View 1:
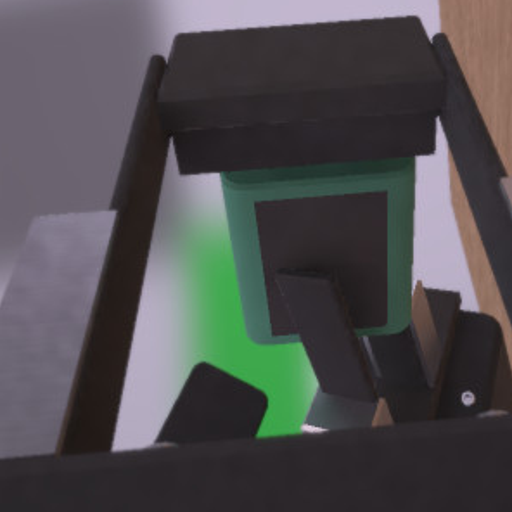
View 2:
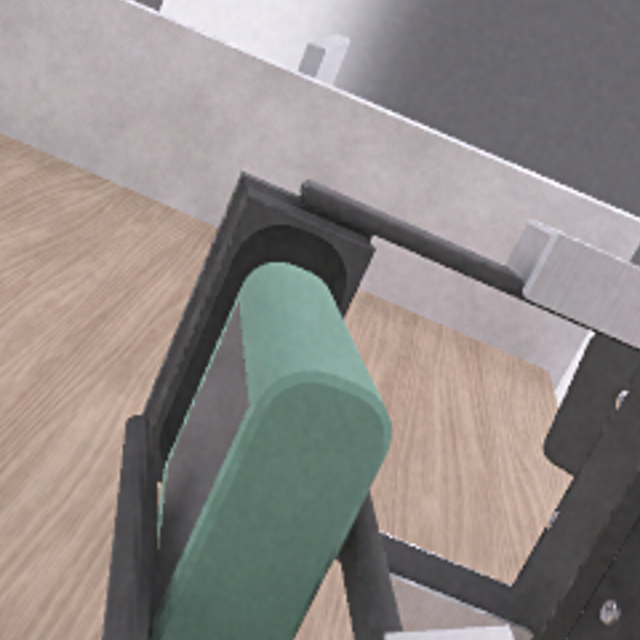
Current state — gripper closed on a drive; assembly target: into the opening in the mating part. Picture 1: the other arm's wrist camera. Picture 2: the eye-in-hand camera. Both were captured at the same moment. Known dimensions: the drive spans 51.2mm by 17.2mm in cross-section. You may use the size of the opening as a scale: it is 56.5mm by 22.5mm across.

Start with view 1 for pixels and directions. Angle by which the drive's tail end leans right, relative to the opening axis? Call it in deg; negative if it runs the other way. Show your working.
Leading end at (317, 158)
30 mm back along its center line: (323, 240)
If it were straight, that would be at (323, 239)
The difference has a component of 0.0 px right
At about 3.51 px/mm, that's 0.0 / 3.51 = 0.0 mm
Its tail end leans asin(0.0 / 30) = 0° that way
Answer: 0

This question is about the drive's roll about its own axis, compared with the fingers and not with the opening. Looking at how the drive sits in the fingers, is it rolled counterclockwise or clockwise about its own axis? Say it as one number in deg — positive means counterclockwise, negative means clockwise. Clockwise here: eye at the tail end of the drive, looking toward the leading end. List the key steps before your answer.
Across its leading end, its midline runs from (223, 166) to (410, 150)
Square in the fingers, that would run from (235, 139) to (409, 179)
So it's rolled about 26° clockwise
Answer: -26

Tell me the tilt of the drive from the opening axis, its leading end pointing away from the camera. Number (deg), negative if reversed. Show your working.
Leading end at (317, 158)
30 mm back along its center line: (323, 240)
If it were straight, that would be at (323, 239)
The difference has a component of 0.1 px toward the camera
At about 2.75 px/mm, that's 0.1 / 2.75 = 0.0 mm
Its tail end leans asin(0.0 / 30) = 0° that way
Answer: 0

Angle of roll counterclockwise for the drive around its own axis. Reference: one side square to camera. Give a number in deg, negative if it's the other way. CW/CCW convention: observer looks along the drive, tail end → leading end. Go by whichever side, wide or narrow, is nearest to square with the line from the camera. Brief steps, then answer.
Across its leading end, its midline runs from (223, 166) to (410, 150)
Square to the camera, that would run from (224, 164) to (410, 151)
So it's rolled about 1° clockwise
Answer: -1

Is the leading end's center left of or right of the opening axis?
right
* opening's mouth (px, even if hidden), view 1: (305, 131)
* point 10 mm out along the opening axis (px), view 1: (308, 162)
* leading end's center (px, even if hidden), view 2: (245, 392)
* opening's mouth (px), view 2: (250, 365)
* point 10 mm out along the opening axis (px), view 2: (252, 381)
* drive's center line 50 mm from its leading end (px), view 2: (256, 515)
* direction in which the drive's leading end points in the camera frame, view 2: [-0.04, -0.32, 0.95]
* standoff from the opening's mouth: 9.3 mm
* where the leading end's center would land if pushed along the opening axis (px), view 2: (244, 376)
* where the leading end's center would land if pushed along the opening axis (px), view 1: (315, 130)

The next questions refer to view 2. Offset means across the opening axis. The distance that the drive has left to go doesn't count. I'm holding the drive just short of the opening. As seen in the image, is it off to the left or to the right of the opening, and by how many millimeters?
To the left, 1.5 mm

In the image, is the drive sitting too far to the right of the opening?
No
